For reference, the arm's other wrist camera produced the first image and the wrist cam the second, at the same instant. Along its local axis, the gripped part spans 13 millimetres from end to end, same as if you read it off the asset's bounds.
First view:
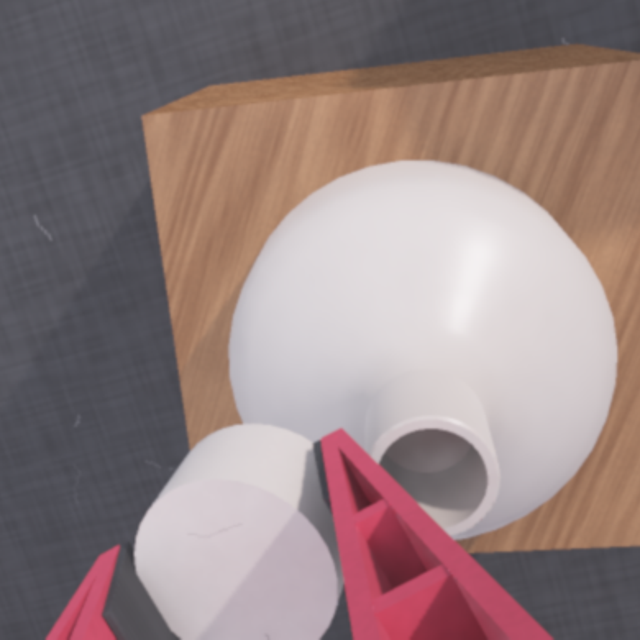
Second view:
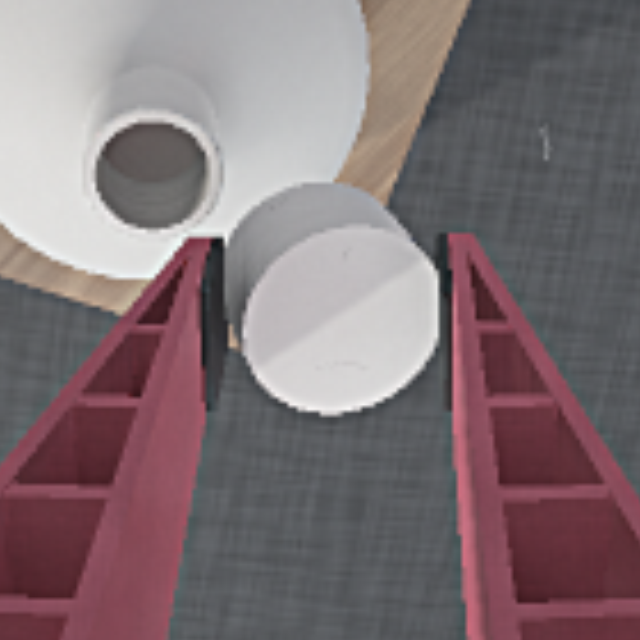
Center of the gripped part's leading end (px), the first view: [265, 509]
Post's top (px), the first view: [431, 479]
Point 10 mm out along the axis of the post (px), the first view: [436, 520]
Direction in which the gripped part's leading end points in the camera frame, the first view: [0.27, -0.28, 0.92]
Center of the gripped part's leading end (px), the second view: [312, 271]
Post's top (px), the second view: [152, 176]
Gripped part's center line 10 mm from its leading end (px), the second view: [337, 310]
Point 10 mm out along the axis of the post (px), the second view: [154, 208]
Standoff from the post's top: 8.9 mm
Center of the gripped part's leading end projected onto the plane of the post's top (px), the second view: [303, 240]
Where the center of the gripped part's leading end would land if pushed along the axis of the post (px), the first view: [273, 473]

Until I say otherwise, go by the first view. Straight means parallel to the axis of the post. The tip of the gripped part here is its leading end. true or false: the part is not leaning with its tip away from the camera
true

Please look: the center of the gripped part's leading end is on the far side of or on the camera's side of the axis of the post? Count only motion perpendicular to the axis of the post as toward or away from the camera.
Far side

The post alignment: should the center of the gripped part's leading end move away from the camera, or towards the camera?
Towards

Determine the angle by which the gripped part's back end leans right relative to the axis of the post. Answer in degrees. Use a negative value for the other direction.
-9

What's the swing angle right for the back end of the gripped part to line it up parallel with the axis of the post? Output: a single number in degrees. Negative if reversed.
+9
